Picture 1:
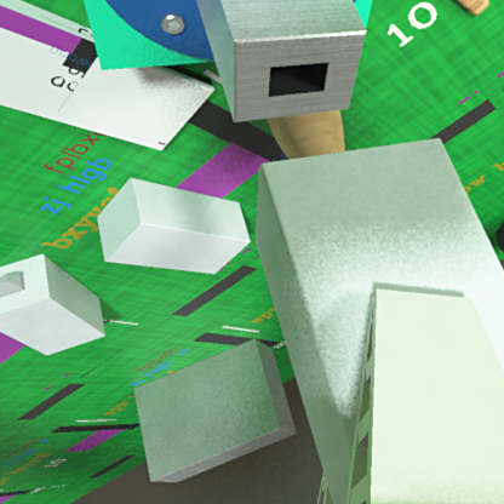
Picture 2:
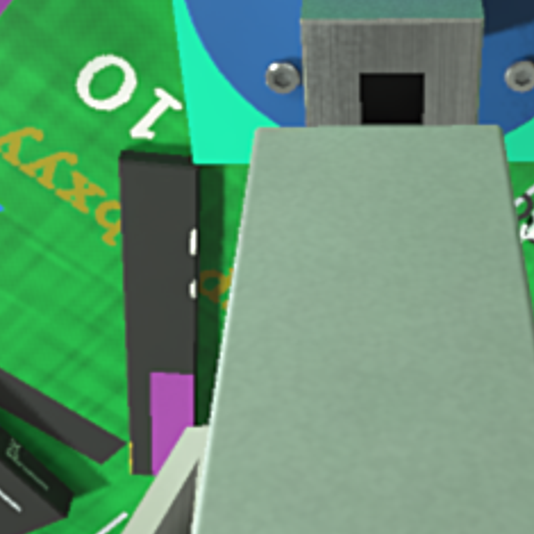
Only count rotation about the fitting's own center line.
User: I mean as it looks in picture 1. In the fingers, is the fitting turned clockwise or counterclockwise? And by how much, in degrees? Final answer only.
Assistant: 0 deg
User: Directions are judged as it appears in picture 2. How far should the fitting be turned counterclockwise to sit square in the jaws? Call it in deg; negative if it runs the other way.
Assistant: 0
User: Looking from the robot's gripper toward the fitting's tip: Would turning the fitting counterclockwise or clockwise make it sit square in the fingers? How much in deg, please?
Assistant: 0 deg
